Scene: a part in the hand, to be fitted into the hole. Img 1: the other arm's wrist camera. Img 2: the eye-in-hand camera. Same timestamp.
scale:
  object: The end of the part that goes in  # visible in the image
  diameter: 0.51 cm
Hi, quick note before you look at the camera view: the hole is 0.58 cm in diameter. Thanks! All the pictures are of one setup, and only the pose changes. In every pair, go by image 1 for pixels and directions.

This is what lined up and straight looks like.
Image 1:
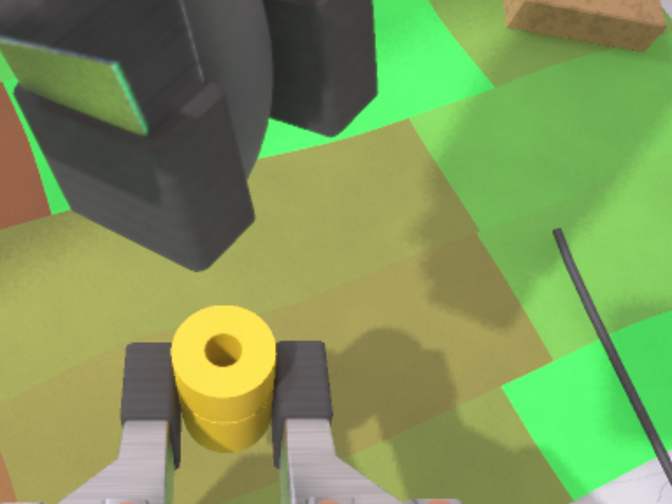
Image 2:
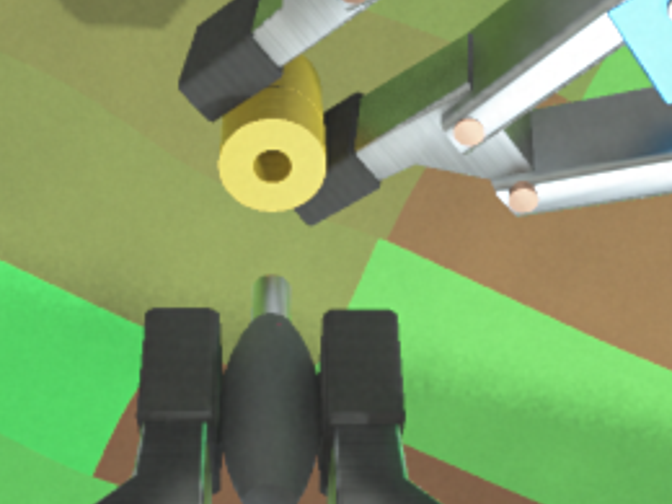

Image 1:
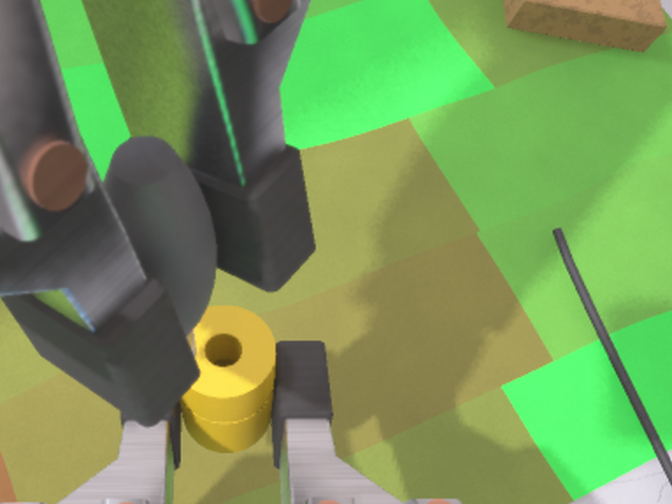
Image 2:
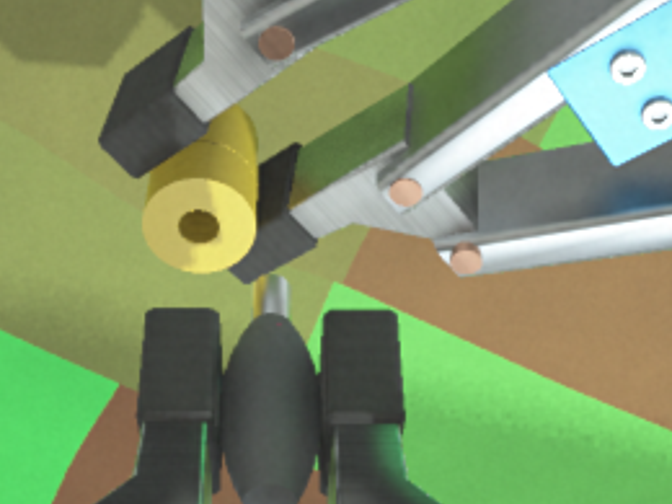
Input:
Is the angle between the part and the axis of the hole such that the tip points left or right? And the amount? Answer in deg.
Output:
0°
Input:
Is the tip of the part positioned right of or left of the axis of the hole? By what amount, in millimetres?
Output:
left, 6.5 mm
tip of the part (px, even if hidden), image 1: (177, 354)
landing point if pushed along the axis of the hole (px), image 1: (185, 402)
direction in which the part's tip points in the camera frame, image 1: [0.04, 0.49, 0.87]
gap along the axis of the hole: 15.2 mm

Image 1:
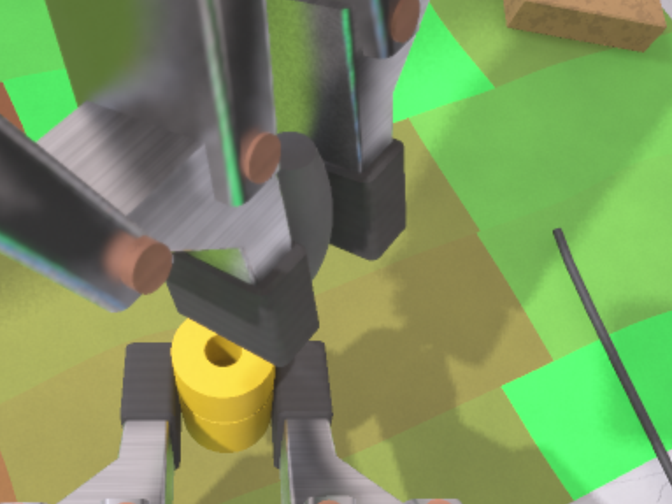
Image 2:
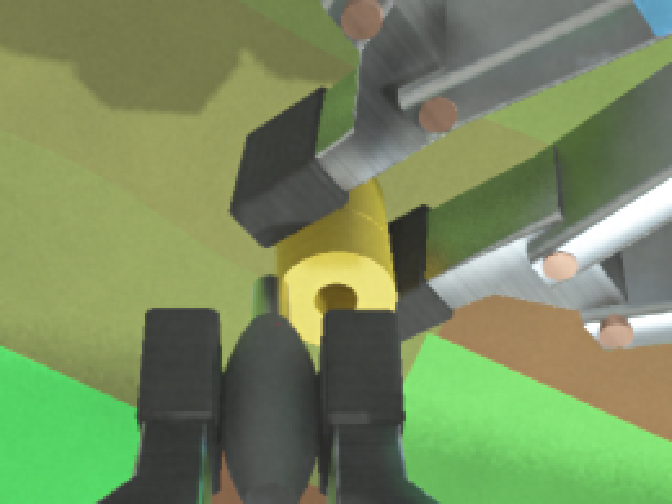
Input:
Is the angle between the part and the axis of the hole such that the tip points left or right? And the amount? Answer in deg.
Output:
0°
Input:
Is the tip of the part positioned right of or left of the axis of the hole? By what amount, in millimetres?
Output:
right, 8.3 mm
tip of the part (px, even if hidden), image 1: (278, 316)
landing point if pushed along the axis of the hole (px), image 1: (277, 323)
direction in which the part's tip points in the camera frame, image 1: [0.04, 0.48, 0.87]
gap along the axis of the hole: 2.1 mm
